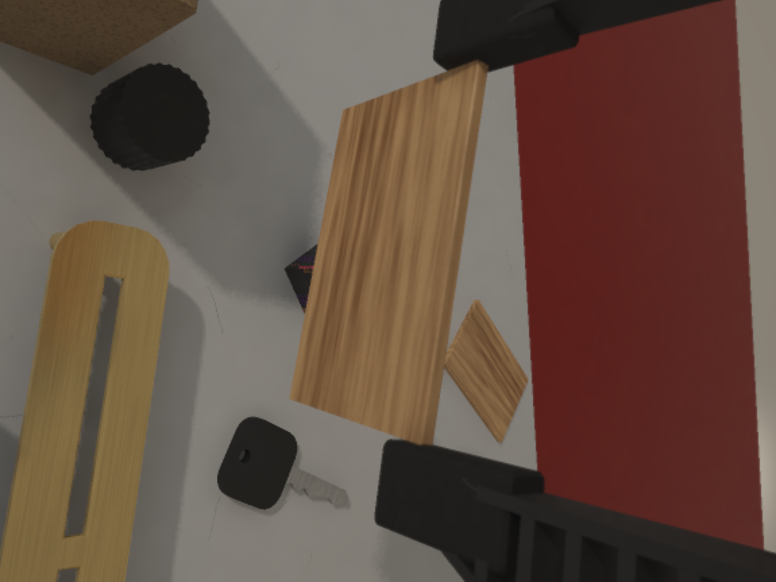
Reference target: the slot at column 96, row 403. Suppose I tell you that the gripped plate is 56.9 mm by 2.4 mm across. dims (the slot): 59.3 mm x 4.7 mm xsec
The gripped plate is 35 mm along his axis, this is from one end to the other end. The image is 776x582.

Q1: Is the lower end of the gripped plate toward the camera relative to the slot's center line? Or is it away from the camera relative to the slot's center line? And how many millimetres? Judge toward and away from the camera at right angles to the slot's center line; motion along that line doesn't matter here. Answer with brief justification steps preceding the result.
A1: Leading end at (321, 250), slot at (96, 403)
Gap along the axis ≈ 53.8 mm
Pushed straight in, it lands at (182, 255)
Its miss has a component of 55.0 px away from the camera
Scale that way ≈ 3.77 px/mm
Offset = 55.0 / 3.77 = 14.6 mm
Answer: 14.6 mm away

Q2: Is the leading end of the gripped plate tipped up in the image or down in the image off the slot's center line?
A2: Up

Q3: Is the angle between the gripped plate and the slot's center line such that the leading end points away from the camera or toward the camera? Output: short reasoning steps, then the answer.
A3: If it were straight, the gripped plate would be seen about 42° from end-on
It's seen about 34° from end-on
Its back end leans 42 - 34 = 8° toward the camera, so its leading end points away from the camera
Answer: Away

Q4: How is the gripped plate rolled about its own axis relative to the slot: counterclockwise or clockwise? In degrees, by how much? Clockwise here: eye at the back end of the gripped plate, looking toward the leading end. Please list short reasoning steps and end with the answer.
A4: Across its leading end, its midline runs from (294, 399) to (346, 112)
Matched to the slot, that would run from (302, 399) to (338, 109)
So it's rolled about 4° clockwise
Answer: 4° clockwise
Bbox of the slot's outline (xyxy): [64, 275, 125, 538]
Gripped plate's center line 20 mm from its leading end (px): (388, 247)
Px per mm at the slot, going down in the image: 4.5
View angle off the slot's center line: 25°
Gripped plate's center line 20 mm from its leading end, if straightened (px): (400, 247)
